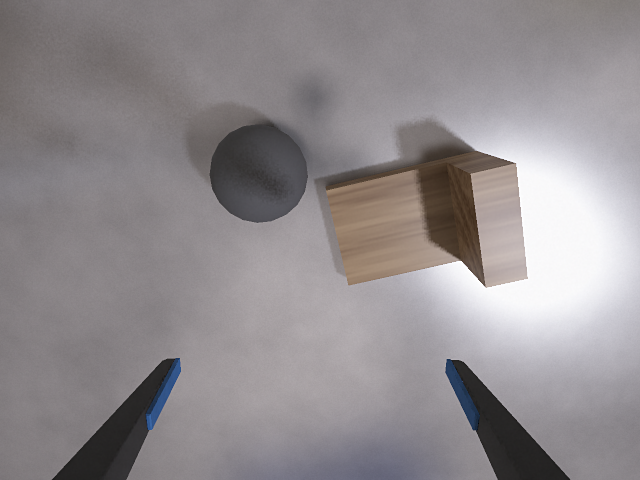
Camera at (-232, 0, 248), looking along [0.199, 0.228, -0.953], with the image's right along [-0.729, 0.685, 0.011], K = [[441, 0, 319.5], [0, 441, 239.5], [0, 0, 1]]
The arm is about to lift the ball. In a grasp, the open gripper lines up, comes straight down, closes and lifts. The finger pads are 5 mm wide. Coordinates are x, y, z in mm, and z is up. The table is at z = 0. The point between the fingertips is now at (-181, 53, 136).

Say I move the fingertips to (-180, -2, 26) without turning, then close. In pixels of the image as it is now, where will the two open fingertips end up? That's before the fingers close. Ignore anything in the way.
(160, 171) and (314, 173)

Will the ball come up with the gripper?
Yes.

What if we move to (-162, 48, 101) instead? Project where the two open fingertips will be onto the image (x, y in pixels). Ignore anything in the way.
(163, 333) and (370, 334)

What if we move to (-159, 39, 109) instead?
(133, 332) and (351, 333)

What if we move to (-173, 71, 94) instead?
(232, 343) and (427, 344)

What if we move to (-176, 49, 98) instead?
(195, 305) and (400, 307)

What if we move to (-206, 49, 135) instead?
(231, 298) and (506, 300)

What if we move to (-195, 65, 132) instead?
(246, 353) and (502, 354)

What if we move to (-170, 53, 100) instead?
(189, 325) and (395, 326)

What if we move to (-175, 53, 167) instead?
(124, 456) and (463, 457)
